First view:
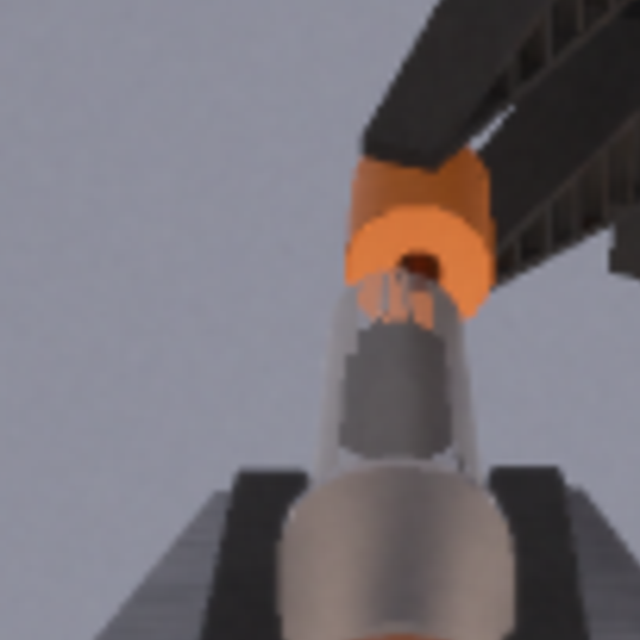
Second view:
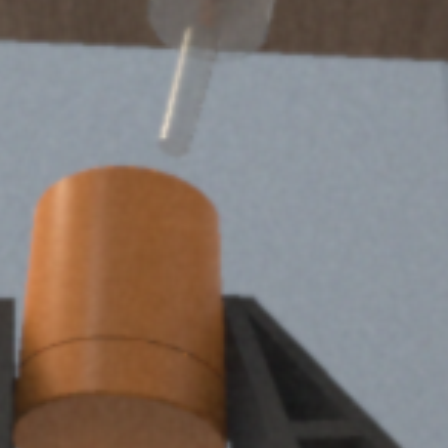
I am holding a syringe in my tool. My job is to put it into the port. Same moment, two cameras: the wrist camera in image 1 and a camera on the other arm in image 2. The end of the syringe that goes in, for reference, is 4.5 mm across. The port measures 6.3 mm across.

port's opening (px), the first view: [418, 272]
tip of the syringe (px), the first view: [396, 282]
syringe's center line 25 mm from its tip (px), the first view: [396, 348]
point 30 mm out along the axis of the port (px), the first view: [416, 394]
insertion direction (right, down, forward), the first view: [-0.02, -0.63, 0.78]
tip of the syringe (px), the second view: [173, 147]
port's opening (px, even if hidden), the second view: [126, 220]
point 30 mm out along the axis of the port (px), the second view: [134, 19]
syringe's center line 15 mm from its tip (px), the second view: [198, 53]
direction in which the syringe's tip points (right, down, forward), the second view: [-0.28, 0.68, -0.68]
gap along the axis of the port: 12.1 mm
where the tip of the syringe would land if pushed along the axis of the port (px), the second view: [173, 237]
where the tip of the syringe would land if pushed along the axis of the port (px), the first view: [398, 237]

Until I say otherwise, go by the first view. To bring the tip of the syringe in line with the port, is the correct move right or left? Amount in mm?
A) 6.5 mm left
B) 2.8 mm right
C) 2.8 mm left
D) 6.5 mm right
B

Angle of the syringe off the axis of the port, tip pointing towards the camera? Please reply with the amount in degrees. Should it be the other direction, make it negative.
-11.6

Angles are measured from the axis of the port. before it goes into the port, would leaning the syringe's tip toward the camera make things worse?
no

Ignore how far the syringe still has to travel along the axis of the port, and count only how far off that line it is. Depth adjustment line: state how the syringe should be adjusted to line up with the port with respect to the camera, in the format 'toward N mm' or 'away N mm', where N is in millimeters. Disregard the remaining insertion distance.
away 4.9 mm

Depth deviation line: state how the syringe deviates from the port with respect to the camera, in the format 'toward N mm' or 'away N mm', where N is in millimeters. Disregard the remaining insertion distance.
toward 4.9 mm
